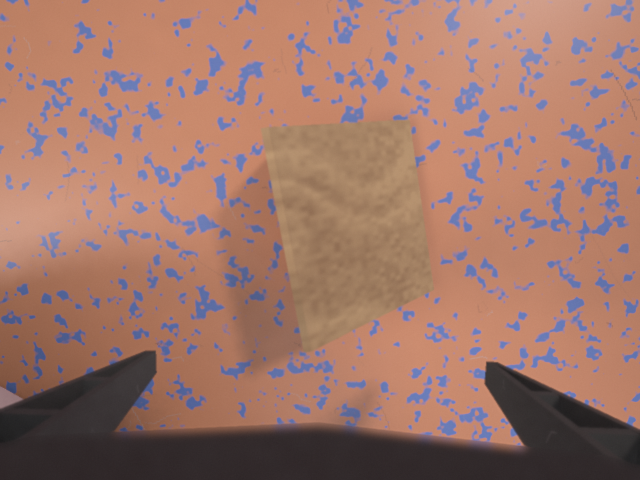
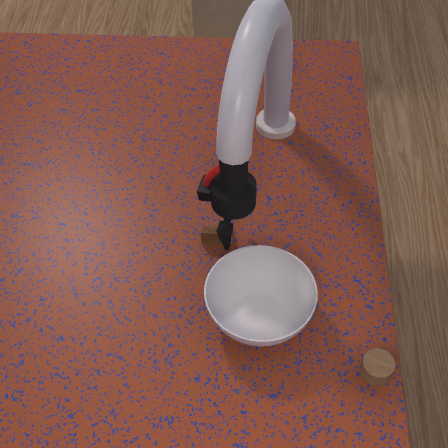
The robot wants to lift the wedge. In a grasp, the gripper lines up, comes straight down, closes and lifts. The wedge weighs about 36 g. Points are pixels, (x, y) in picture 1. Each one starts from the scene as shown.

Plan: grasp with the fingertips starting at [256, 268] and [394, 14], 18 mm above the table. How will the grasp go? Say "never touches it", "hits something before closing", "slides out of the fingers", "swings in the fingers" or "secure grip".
slides out of the fingers

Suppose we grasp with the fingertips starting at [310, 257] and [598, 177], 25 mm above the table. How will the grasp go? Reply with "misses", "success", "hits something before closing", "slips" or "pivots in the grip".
hits something before closing
